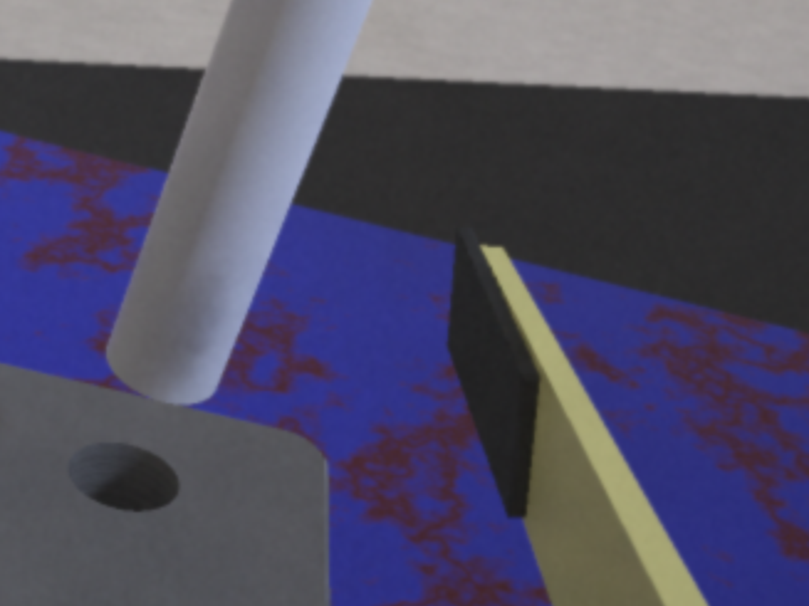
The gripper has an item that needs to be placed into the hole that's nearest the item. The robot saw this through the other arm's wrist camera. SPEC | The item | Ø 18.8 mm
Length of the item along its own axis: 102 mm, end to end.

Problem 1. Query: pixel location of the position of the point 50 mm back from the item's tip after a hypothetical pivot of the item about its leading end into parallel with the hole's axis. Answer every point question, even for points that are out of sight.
(229, 78)
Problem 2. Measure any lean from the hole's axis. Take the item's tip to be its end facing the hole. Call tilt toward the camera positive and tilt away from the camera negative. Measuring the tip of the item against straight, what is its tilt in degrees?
-5.0°
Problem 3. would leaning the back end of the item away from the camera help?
yes
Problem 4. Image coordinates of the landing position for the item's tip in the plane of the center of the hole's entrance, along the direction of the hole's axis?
(129, 501)
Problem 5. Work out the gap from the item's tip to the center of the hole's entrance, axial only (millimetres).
26.4 mm
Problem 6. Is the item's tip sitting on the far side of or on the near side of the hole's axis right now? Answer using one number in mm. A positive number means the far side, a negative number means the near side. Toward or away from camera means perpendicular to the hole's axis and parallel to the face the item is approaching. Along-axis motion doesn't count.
-6.9
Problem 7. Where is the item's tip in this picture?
(162, 365)
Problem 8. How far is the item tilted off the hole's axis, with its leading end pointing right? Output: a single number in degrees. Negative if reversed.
-6.2
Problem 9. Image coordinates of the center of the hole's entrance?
(123, 475)
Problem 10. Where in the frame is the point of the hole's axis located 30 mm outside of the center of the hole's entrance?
(159, 323)
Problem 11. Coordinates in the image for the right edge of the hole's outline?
(179, 489)
